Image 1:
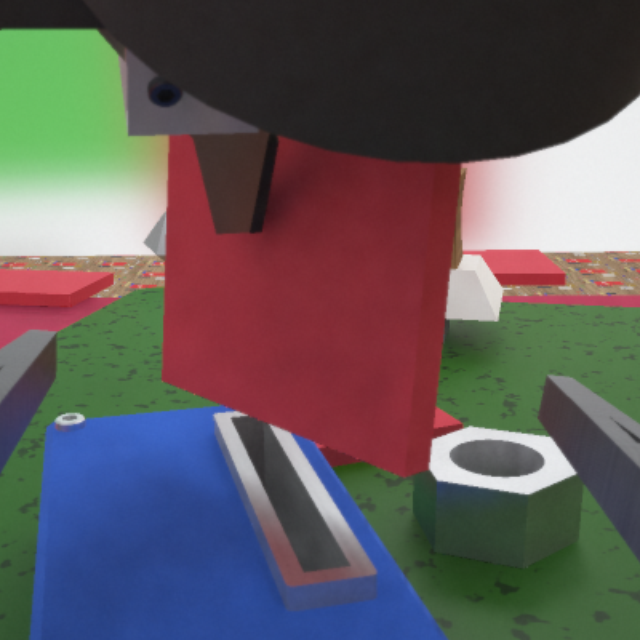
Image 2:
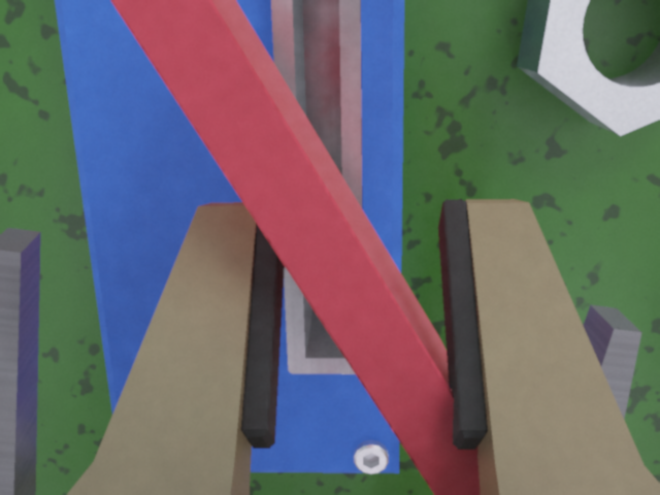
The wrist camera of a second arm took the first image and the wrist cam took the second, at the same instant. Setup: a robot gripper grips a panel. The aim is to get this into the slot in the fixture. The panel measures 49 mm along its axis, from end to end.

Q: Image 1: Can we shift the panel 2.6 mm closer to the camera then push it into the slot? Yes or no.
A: No. Swing the panel's back end 5 degrees left and 4 degrees closer to the camera, pivoting on its leading end. Twist it 30 degrees clockwise, as seen from its back end. Then make that move, and slide it straight in.

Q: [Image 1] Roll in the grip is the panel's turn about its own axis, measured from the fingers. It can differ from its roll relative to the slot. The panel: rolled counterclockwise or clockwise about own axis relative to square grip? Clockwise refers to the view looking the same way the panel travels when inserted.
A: Counterclockwise
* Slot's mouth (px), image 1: (279, 478)
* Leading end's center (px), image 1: (278, 420)
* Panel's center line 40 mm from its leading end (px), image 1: (292, 191)
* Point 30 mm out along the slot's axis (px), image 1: (275, 314)
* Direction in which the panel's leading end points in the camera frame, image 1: [-0.06, 0.97, 0.24]
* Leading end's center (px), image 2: (320, 179)
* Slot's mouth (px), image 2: (320, 181)
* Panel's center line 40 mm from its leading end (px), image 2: (336, 255)
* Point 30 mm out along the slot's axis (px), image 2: (307, 237)
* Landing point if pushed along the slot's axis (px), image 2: (323, 165)
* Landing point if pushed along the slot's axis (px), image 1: (279, 471)

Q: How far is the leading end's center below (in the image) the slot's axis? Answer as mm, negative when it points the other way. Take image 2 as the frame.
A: -2.6

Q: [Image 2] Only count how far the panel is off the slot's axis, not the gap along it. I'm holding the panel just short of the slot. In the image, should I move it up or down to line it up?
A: down
